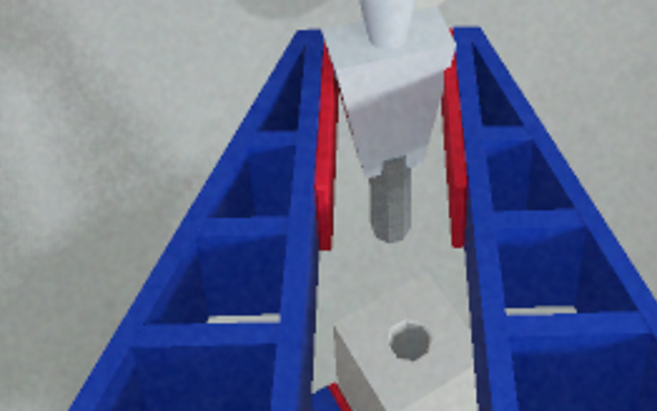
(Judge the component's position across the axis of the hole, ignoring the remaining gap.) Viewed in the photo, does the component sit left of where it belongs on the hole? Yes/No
Yes
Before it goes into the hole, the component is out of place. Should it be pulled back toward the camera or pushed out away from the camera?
Pulled back
